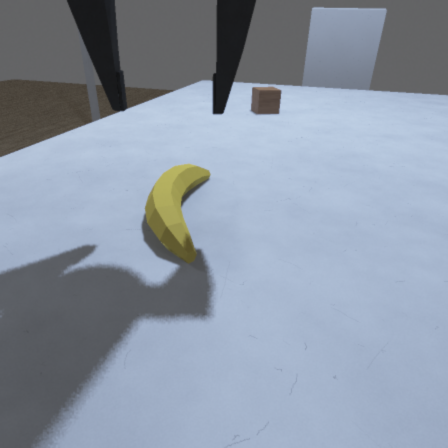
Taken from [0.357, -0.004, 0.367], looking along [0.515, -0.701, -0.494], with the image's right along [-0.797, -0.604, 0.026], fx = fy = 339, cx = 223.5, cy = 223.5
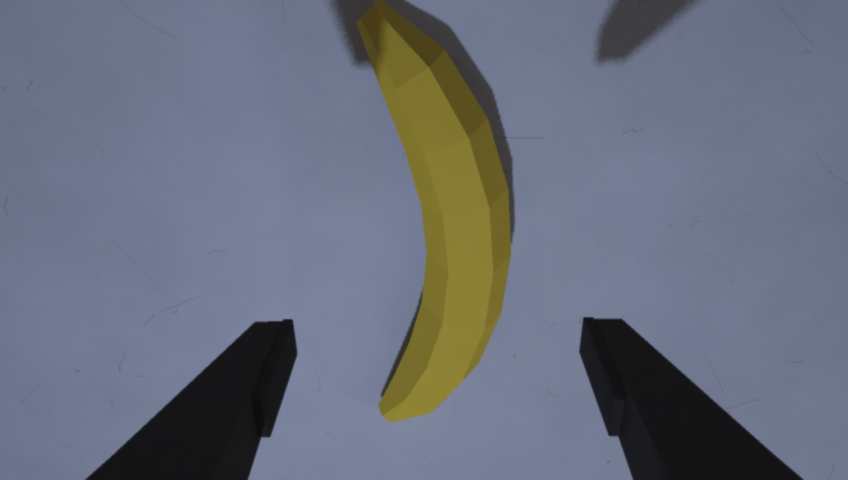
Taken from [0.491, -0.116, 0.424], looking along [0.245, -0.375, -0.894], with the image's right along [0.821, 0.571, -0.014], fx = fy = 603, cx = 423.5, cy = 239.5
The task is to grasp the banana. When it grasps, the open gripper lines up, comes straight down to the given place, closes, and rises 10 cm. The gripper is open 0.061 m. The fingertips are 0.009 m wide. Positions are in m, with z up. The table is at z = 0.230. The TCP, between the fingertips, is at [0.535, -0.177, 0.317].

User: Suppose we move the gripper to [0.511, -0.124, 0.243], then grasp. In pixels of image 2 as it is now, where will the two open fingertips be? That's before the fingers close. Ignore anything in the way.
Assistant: [365, 13] and [582, 9]

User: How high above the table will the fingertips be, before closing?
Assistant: 0.013 m

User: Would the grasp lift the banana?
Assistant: No

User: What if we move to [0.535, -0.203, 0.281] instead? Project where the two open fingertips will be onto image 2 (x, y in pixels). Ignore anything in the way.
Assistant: [277, 321] and [491, 319]

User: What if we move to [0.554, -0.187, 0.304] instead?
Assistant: [354, 367] and [601, 365]

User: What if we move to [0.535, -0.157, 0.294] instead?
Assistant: [358, 218] and [616, 215]

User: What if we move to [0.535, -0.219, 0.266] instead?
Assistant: [264, 328] and [456, 327]

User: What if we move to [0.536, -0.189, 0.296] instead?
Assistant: [293, 319] and [533, 317]

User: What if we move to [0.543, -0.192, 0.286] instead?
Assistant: [318, 317] and [541, 315]

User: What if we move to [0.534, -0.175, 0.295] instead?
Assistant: [316, 274] and [565, 272]

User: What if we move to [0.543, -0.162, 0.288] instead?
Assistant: [377, 242] and [620, 240]
